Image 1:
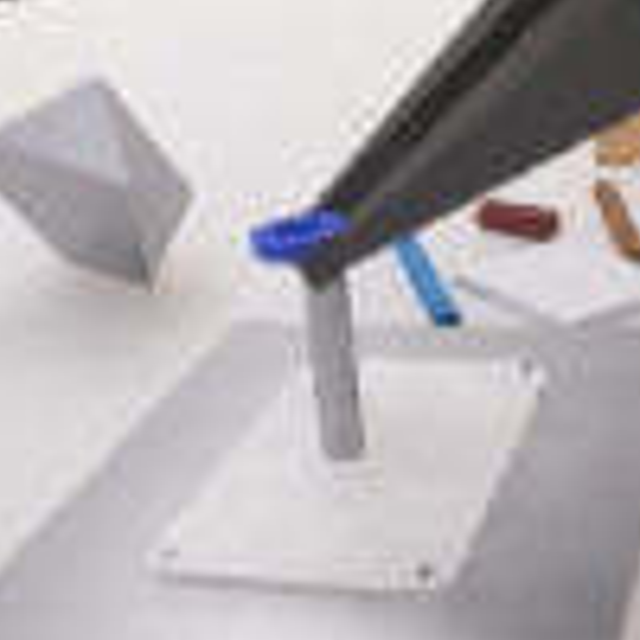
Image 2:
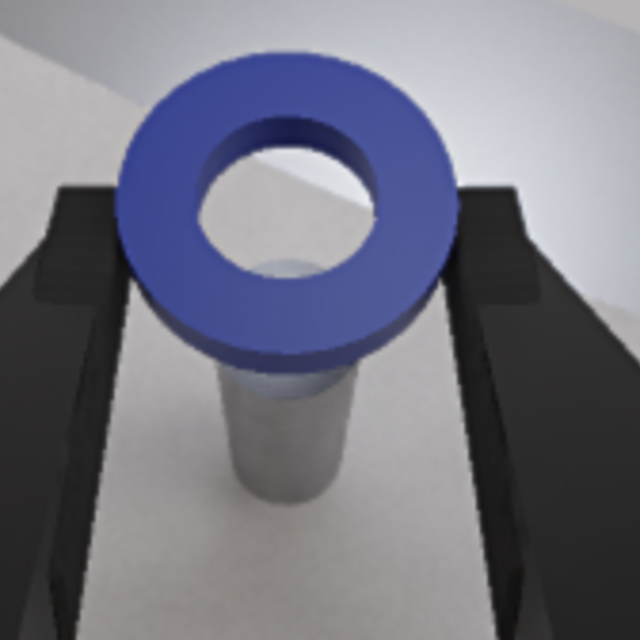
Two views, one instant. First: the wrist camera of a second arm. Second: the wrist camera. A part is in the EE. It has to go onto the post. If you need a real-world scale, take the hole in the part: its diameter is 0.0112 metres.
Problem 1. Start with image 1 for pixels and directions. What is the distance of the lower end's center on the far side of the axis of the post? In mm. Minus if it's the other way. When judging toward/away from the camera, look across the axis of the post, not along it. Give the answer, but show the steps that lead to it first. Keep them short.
Image 1: lower end at (300, 248), post at (325, 279)
Image 2: lower end at (287, 224), post at (287, 328)
Let g be the gap along the axis, d the offset away from image 1's camera, and s the offset to the right in image 1
s ≈ -4.7 mm
In image 1 it looks 7.3 mm out along the axis: 0.94 g + 0.33 d = 7.3
In image 2 it looks -0.1 mm across the axis (right is positive): 1.0 d - 0.09 s = -0.1
Solving: g = 7.9 mm, d = -0.5 mm
Final answer: -0.5

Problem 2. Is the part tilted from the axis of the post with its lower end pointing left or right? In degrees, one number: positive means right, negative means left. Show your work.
Lower end at (300, 248)
10 mm back along its center line: (293, 205)
If it were straight, that would be at (295, 204)
The difference has a component of 1.8 px left
At about 4.6 px/mm, that's 1.8 / 4.6 = 0.4 mm
Its rear end leans asin(0.4 / 10) = 2° that way, so its lower end points right
Final answer: +2

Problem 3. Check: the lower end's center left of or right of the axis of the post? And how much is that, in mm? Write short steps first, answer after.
Lower end at (300, 248), post at (325, 279)
Gap along the axis ≈ 7.9 mm
Pushed straight on, it lands at (303, 282)
Its miss has a component of 21.3 px left
Scale that way ≈ 4.52 px/mm
Offset = 21.3 / 4.52 = 4.7 mm
Final answer: Left, 4.7 mm

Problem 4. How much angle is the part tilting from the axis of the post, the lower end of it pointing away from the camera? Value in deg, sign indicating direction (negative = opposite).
0
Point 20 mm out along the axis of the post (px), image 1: (315, 192)
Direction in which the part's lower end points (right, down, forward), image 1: [0.12, 0.95, 0.30]
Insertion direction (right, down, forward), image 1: [0.09, 0.95, 0.29]
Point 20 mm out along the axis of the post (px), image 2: (288, 225)
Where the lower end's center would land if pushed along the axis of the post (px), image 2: (287, 264)
